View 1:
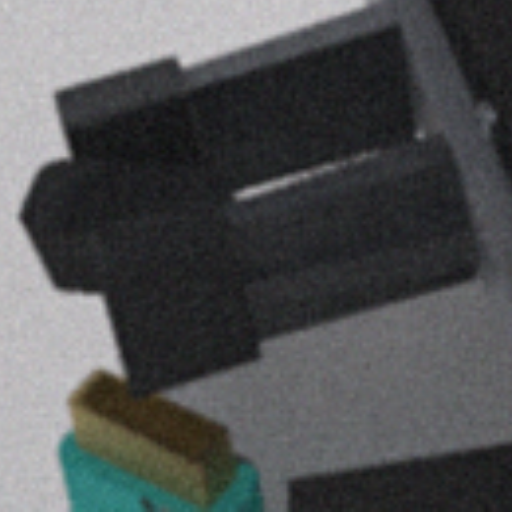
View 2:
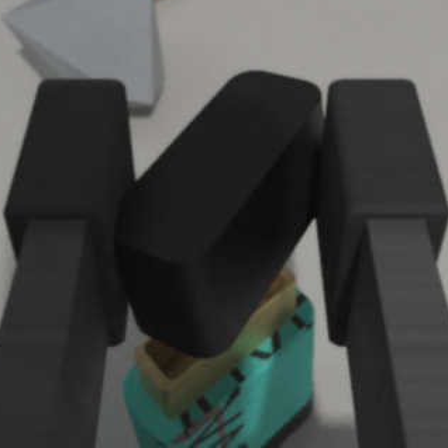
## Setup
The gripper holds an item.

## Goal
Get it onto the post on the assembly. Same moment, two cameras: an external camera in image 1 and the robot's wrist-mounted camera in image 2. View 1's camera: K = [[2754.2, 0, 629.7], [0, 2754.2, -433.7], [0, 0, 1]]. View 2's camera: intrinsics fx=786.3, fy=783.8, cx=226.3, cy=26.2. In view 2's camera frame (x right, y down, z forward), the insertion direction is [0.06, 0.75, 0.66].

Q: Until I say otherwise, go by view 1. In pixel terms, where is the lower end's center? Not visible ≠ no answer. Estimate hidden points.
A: (154, 263)
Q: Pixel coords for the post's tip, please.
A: (147, 415)
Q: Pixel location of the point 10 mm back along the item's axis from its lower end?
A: (132, 216)
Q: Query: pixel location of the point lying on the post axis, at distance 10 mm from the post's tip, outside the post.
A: (137, 363)
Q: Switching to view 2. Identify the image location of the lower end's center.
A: (240, 247)
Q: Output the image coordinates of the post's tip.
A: (217, 314)
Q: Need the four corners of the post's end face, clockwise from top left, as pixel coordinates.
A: (130, 351), (263, 245), (299, 278), (164, 393)
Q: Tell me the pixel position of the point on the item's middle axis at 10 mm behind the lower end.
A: (226, 180)
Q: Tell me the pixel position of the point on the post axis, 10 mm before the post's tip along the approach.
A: (212, 273)
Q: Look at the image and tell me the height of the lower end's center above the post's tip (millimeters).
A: 22.9
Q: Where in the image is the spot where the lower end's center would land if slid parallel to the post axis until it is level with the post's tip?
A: (248, 348)
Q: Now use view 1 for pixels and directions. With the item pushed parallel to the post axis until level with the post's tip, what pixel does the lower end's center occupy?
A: (177, 383)
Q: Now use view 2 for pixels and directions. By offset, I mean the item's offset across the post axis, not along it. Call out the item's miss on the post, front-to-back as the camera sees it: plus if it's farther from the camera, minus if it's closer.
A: -5.2 mm
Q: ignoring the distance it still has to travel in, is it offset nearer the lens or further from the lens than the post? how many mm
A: nearer the lens, 5.2 mm
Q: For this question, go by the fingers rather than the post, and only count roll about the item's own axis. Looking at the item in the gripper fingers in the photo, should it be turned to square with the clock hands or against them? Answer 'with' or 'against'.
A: against
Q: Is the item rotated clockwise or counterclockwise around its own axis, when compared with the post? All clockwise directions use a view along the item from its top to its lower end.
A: counterclockwise
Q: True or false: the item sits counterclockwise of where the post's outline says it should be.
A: True.
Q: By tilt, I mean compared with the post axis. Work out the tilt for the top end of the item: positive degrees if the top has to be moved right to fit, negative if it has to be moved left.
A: +5°
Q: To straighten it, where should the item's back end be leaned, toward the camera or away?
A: It should be leaned toward the camera.
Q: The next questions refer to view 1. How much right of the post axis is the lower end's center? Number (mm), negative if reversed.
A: 4.7
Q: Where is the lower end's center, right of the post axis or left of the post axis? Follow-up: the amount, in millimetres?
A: 4.7 mm right
